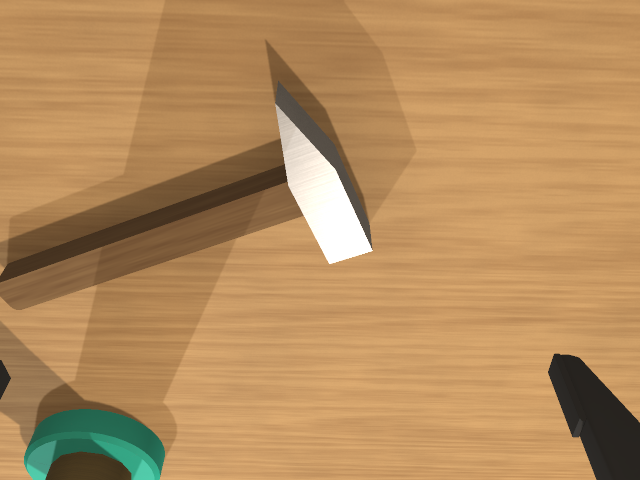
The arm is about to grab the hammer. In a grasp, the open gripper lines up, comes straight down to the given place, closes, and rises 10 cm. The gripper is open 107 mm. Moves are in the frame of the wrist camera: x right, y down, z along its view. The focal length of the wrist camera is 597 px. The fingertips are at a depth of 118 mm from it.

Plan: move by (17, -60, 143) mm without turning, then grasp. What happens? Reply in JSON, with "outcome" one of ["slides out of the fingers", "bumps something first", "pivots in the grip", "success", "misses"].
{"outcome": "success"}

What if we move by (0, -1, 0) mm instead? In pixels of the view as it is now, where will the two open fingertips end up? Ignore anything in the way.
(7, 363) and (550, 357)

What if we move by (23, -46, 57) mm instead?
(186, 168) and (552, 162)

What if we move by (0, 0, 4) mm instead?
(17, 364) and (543, 358)

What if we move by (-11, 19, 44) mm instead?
(52, 403) and (446, 399)

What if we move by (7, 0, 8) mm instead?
(58, 360) and (567, 354)

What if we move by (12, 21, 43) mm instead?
(134, 412) and (532, 408)

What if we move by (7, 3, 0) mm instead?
(40, 383) and (584, 377)
